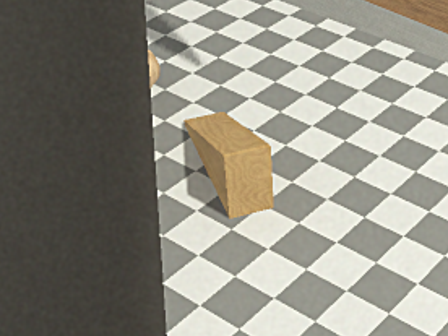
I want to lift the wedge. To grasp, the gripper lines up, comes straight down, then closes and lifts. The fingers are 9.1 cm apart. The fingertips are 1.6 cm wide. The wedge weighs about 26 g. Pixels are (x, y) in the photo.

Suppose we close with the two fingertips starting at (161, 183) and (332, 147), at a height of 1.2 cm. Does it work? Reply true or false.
true
